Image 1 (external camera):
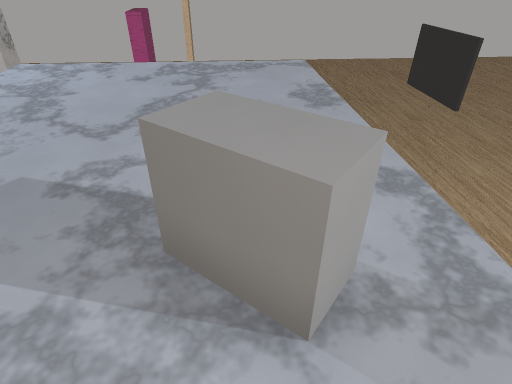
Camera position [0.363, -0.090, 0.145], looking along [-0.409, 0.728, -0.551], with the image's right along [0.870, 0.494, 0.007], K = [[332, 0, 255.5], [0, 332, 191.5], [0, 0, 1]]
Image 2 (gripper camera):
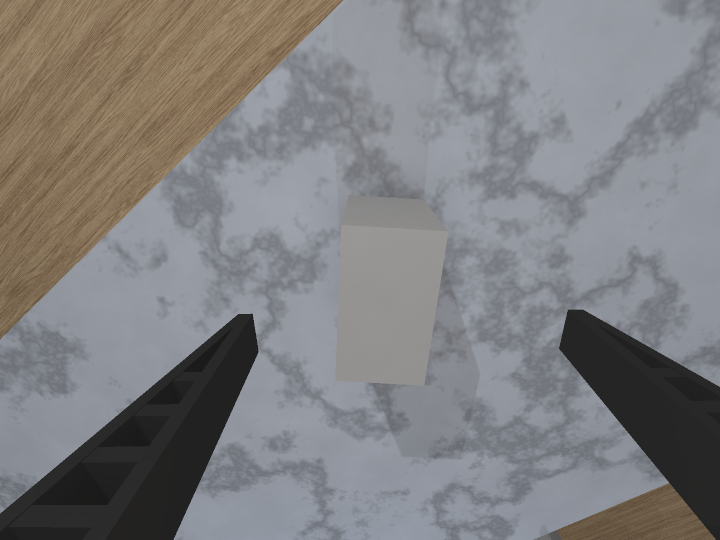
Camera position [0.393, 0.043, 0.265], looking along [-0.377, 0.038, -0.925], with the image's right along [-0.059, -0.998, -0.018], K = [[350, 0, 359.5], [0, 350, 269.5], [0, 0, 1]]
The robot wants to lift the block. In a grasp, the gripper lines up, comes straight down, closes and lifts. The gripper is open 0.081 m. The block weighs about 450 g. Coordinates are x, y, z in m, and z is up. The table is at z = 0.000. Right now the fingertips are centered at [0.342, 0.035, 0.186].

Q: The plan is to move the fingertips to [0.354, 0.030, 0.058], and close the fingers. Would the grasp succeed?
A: No

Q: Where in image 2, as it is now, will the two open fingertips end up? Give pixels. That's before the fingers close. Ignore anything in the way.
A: [324, 197] and [461, 194]
